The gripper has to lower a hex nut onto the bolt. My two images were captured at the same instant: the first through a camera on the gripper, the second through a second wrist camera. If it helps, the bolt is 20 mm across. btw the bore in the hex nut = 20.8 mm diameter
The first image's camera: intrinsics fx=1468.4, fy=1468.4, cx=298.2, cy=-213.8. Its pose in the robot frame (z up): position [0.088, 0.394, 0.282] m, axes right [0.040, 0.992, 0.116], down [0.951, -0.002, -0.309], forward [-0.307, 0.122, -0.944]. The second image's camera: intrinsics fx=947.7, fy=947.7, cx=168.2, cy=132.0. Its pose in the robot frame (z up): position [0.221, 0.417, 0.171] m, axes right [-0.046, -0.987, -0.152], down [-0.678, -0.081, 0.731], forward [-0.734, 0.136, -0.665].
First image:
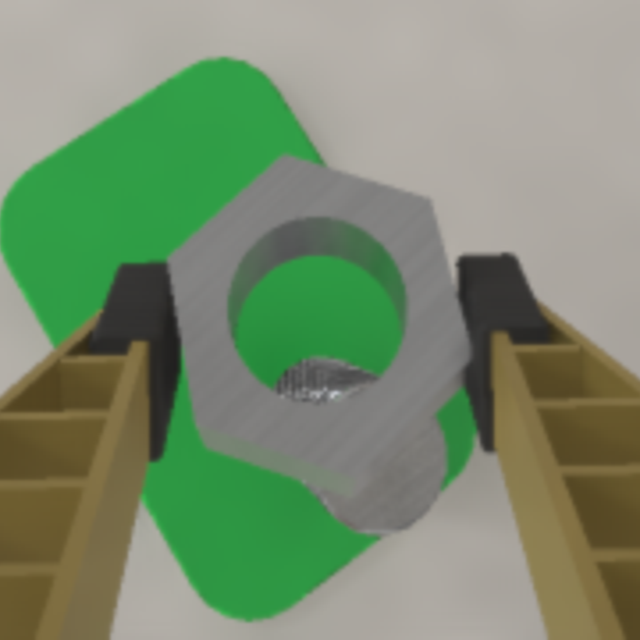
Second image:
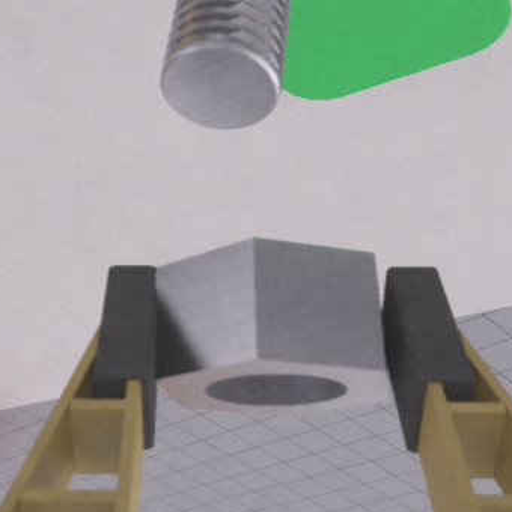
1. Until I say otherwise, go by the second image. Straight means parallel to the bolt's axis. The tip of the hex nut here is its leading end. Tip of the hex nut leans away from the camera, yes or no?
No

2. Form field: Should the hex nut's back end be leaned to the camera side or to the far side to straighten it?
The back end should be leaned 14° to the camera side.

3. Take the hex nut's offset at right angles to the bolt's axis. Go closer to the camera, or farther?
Closer.

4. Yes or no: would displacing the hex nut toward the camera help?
Yes

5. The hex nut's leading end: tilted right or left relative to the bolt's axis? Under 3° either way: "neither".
left

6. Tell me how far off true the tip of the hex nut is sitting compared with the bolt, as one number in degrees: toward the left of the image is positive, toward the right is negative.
8°
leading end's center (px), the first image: [318, 339]
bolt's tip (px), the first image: [379, 457]
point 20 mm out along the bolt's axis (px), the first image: [406, 477]
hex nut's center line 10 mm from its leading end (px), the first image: [317, 321]
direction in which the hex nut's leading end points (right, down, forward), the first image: [0.02, 0.54, 0.84]
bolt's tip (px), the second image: [219, 90]
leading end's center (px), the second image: [271, 279]
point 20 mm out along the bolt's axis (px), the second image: [203, 187]
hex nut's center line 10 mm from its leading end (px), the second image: [273, 343]
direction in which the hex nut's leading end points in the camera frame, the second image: [0.02, -0.88, 0.47]
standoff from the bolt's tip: 2.34 cm
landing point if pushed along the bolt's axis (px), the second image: [282, 165]
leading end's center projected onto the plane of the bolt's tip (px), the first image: [297, 331]

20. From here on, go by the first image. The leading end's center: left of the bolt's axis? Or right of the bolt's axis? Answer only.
left
